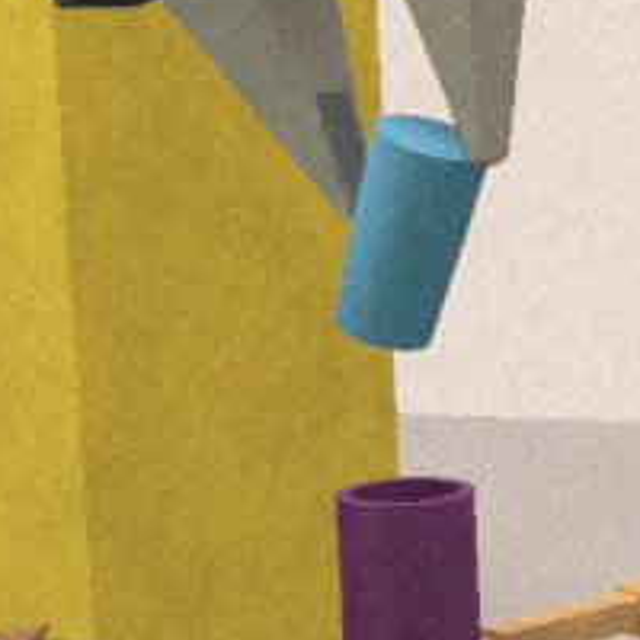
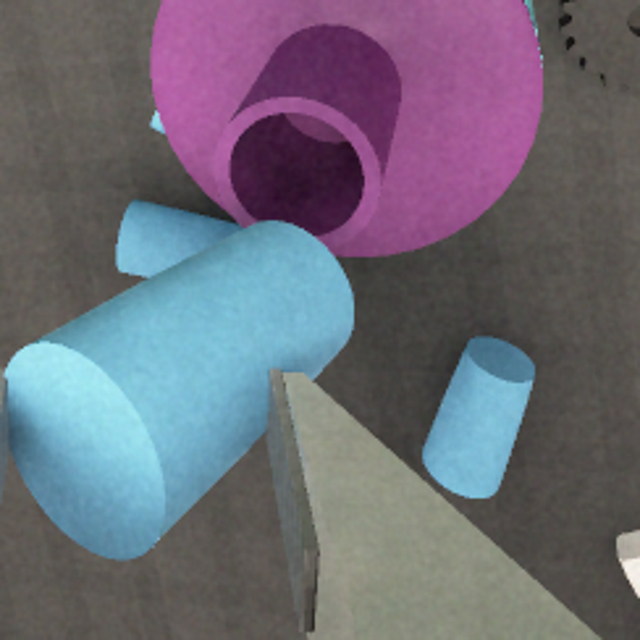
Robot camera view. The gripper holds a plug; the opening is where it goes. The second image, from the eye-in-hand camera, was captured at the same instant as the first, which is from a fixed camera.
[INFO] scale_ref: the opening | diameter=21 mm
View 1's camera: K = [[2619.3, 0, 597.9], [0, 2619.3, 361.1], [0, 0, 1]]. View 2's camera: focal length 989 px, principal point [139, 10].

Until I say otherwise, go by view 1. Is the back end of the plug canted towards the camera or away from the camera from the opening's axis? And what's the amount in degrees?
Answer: towards, 14°
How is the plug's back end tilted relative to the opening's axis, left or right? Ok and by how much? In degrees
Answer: right, 16°
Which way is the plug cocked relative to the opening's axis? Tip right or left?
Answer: left
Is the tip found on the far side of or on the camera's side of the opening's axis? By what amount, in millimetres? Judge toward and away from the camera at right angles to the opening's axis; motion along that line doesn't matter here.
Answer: far side, 3.8 mm
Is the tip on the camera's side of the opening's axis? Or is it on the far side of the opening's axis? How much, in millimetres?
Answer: far side, 3.8 mm
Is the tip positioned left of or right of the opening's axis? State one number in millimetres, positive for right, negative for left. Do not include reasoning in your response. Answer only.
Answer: -2.7
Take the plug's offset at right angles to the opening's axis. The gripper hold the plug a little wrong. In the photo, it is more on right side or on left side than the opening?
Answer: Left side
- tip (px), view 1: [382, 329]
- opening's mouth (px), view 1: [405, 491]
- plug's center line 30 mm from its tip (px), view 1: [421, 181]
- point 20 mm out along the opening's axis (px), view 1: [400, 385]
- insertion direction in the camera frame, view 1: [0.03, 0.99, 0.16]
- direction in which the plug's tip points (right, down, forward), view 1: [-0.27, 0.89, 0.36]
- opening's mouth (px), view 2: [295, 176]
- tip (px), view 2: [288, 291]
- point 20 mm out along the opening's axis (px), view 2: [269, 237]
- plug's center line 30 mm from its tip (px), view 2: [134, 407]
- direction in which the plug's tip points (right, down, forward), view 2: [0.64, -0.19, 0.74]
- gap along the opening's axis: 30.1 mm
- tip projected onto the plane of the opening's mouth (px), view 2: [323, 188]
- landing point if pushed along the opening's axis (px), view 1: [390, 487]
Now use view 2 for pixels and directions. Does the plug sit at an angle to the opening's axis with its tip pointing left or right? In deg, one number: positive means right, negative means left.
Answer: 21
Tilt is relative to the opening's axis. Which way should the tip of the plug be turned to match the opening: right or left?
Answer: Left
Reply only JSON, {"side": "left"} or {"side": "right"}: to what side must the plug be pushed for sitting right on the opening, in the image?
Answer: {"side": "left"}
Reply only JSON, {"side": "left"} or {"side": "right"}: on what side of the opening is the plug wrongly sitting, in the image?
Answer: {"side": "right"}
